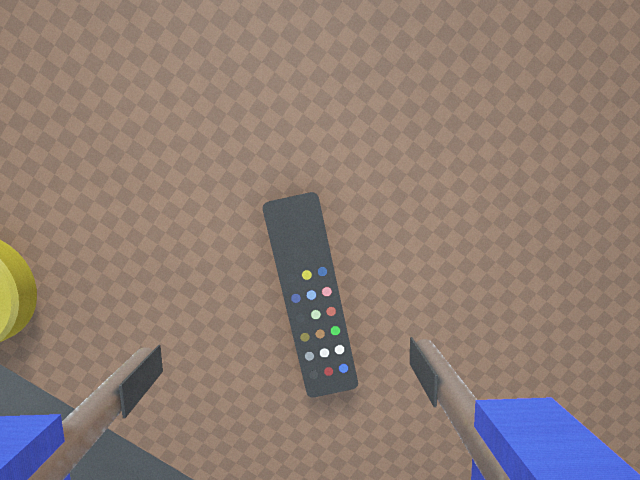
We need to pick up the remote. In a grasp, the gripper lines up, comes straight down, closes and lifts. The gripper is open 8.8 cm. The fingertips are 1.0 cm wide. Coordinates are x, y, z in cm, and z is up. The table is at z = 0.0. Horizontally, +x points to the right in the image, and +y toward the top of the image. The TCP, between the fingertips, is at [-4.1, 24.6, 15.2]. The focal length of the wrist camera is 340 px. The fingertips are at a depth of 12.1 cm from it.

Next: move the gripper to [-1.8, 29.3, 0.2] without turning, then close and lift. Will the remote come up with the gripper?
No
